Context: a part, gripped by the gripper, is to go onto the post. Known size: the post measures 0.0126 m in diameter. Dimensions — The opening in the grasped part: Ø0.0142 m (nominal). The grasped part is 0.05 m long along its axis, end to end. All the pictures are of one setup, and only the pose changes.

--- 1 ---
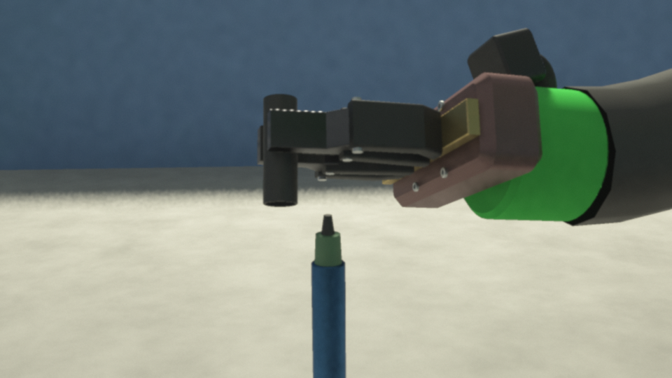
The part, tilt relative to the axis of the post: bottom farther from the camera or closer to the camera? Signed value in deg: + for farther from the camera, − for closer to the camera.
-23.0
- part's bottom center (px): (280, 204)
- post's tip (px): (327, 214)
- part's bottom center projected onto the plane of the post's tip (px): (280, 211)
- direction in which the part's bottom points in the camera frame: [0.02, 0.98, -0.19]
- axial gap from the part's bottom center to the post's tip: 3 mm

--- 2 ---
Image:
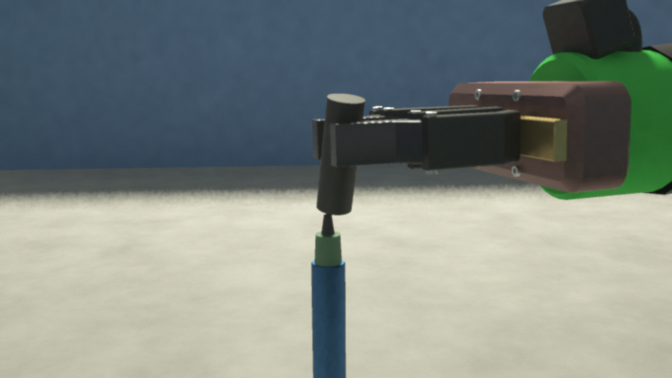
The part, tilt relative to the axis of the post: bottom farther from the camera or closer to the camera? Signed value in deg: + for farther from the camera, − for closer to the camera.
9.2
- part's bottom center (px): (333, 208)
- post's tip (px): (327, 214)
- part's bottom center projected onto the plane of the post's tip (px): (334, 214)
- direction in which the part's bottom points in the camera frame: [-0.10, 0.93, 0.36]
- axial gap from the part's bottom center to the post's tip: 3 mm

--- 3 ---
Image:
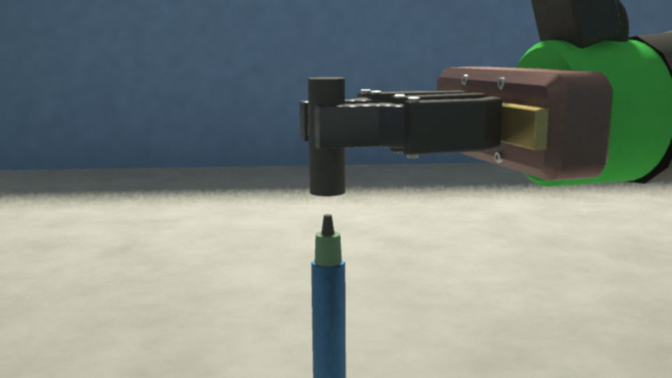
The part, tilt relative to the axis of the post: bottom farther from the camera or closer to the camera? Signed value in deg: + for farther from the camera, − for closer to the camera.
0.0
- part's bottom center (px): (327, 192)
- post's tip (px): (327, 214)
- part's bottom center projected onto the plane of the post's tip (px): (327, 214)
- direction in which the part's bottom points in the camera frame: [0.01, 0.98, 0.21]
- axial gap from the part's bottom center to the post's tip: 10 mm

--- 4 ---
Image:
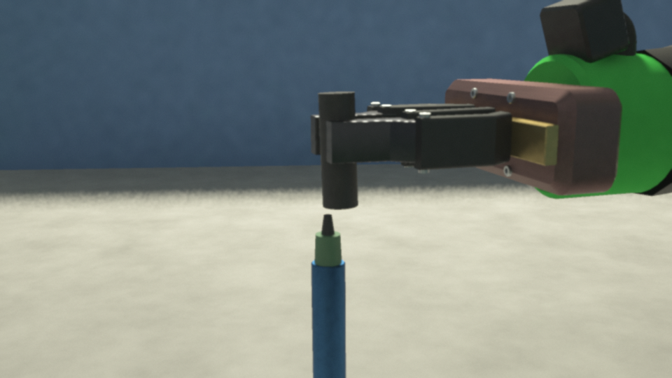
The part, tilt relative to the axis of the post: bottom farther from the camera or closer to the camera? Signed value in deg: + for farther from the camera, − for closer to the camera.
-0.9
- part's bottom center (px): (340, 206)
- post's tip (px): (327, 214)
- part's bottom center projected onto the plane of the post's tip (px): (340, 214)
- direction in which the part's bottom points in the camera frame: [0.04, 0.98, 0.19]
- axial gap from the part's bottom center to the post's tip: 4 mm

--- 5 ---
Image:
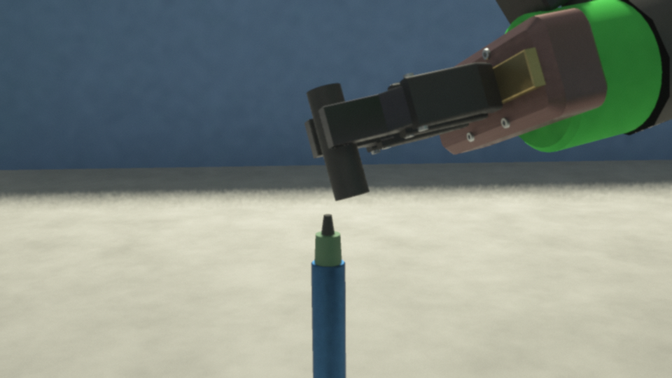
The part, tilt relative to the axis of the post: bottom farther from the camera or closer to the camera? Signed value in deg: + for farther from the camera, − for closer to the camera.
-13.9
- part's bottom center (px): (352, 196)
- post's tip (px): (327, 214)
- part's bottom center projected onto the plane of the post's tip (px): (352, 213)
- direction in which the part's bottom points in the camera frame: [0.26, 0.97, -0.04]
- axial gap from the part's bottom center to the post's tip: 8 mm

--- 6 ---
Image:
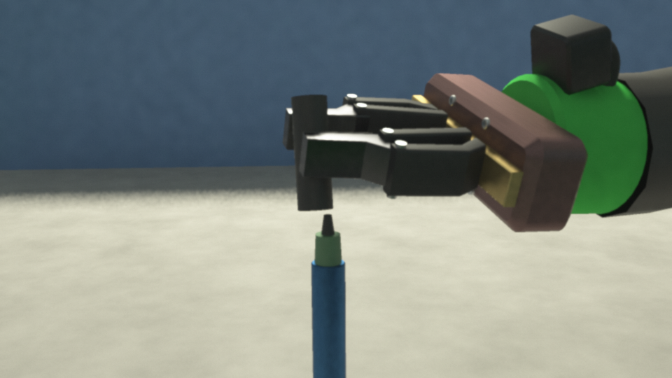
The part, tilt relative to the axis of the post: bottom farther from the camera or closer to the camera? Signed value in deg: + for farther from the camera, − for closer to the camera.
-10.1
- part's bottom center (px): (315, 209)
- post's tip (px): (327, 214)
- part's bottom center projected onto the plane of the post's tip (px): (315, 215)
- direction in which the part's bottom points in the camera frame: [0.06, 1.00, 0.03]
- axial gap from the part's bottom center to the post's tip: 2 mm

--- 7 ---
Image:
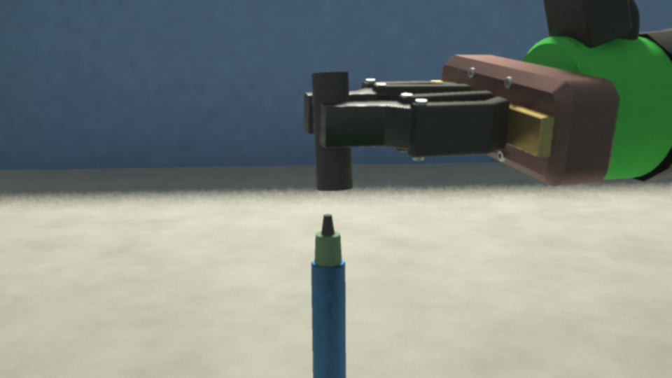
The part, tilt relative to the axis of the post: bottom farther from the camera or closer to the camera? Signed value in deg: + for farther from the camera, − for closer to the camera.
-5.7
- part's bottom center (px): (334, 189)
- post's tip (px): (327, 214)
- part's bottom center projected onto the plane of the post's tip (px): (334, 216)
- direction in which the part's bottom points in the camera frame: [0.04, 0.99, 0.11]
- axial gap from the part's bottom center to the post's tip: 12 mm

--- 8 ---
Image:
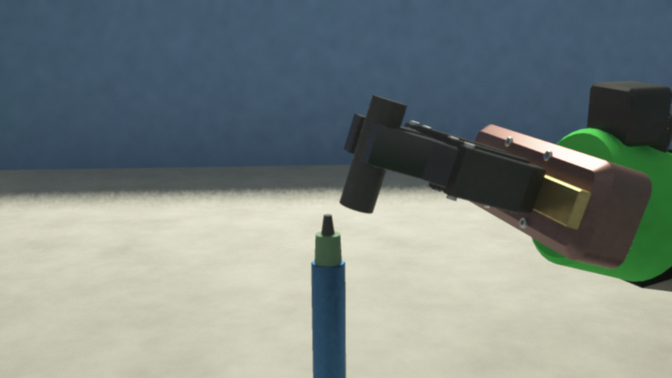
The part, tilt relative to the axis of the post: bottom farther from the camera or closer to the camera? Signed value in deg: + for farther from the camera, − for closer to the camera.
-1.9
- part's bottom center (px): (355, 207)
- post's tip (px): (327, 214)
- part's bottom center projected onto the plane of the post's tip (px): (355, 213)
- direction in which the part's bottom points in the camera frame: [-0.29, 0.94, 0.17]
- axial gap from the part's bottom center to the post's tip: 2 mm
